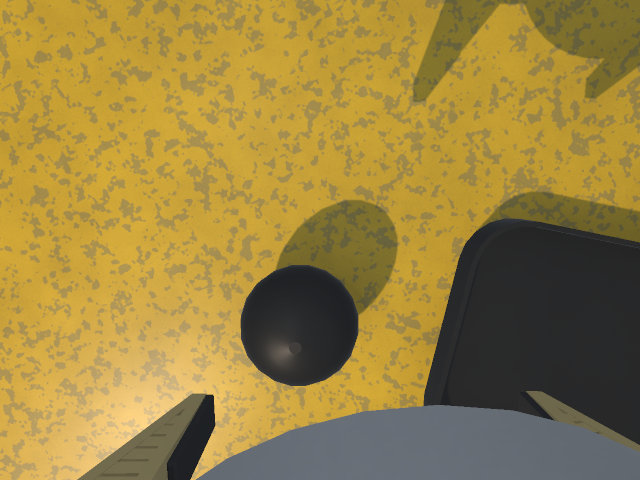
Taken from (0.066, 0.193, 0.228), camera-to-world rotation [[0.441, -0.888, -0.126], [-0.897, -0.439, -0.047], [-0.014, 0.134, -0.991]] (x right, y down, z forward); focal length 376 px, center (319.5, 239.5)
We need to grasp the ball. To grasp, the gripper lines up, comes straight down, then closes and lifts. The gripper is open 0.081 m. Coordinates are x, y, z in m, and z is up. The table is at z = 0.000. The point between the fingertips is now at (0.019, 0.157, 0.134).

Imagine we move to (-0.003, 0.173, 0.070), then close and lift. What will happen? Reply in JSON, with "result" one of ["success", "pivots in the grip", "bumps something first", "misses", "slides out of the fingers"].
{"result": "misses"}

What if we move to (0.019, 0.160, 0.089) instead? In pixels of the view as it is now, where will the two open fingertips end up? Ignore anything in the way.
(242, 339) and (452, 337)

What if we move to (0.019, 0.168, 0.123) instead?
(195, 372) and (467, 370)

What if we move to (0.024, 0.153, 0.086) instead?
(265, 332) and (471, 330)

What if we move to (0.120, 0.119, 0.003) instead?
(410, 162) and (549, 160)

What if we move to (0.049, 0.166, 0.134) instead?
(232, 296) and (548, 293)

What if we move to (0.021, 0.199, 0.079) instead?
(164, 284) and (363, 282)

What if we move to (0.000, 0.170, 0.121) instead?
(167, 417) and (430, 415)
